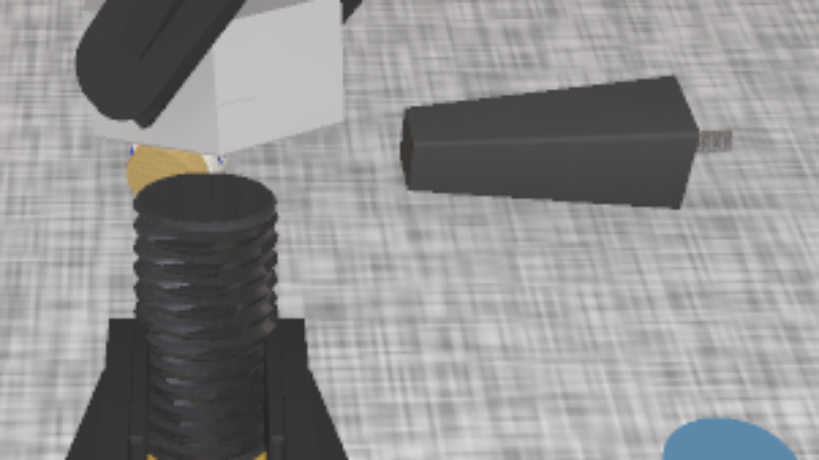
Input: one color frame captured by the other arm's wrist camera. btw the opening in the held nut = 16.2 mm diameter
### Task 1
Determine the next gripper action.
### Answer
Swing the held nut's rear end 4 degrees right, pivoting on its leading end. Shift the held nut 1.4 mm left and 2.2 mm toward the camera. Then guide it straight on.
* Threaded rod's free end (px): (205, 196)
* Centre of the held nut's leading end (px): (219, 106)
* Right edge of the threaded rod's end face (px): (272, 196)
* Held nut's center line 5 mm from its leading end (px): (216, 61)
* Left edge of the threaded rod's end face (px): (138, 196)
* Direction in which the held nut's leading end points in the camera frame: [0.07, 0.90, 0.44]
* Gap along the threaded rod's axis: 9.4 mm
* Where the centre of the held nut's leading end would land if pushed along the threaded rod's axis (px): (218, 188)
